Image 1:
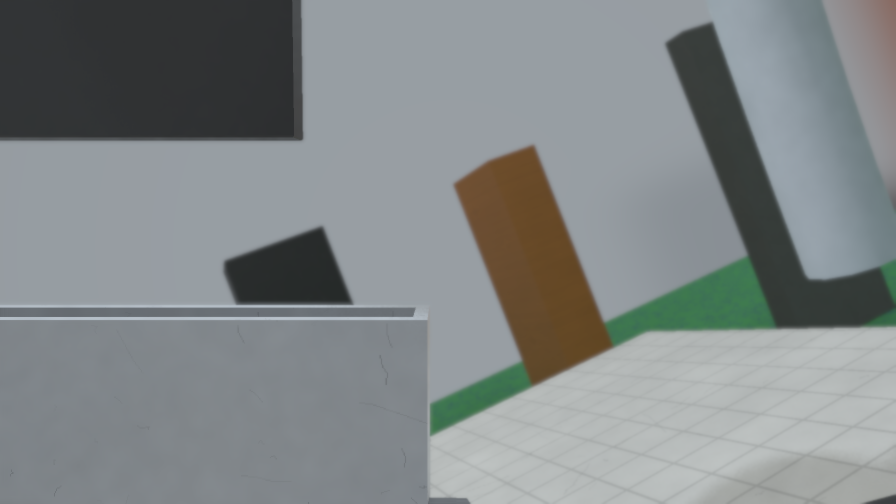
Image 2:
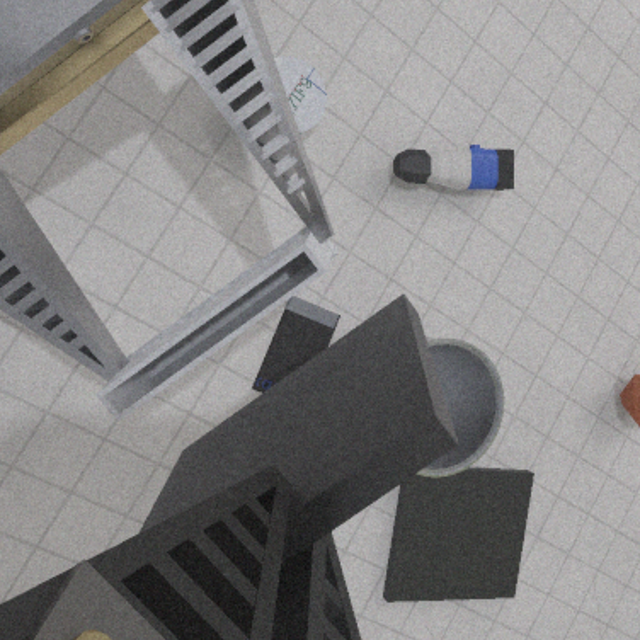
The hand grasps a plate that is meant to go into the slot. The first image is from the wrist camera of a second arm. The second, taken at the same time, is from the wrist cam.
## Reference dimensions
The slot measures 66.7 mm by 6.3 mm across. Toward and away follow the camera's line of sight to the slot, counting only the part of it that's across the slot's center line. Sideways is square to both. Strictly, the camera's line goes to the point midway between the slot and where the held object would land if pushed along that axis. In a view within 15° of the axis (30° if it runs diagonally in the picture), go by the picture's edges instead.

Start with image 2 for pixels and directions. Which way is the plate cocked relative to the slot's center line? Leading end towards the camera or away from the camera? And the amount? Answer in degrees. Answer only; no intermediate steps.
0 deg
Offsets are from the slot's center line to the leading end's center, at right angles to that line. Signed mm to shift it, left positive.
25.2 mm
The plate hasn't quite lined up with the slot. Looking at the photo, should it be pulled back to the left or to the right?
It should be pulled back to the left.
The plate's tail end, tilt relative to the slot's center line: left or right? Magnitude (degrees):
Right, 1 deg
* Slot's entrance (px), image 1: [112, 312]
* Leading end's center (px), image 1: [54, 139]
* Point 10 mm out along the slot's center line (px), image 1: [109, 221]
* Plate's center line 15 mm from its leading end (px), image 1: [50, 26]
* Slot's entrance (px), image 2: [209, 333]
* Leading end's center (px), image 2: [299, 381]
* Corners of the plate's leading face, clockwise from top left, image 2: [183, 449], [403, 293], [418, 312], [198, 467]
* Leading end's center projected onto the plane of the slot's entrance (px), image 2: [306, 356]
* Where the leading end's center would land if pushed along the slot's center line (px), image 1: [61, 287]
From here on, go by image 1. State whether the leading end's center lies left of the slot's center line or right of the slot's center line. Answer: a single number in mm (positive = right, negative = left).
-5.5
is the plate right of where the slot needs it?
no
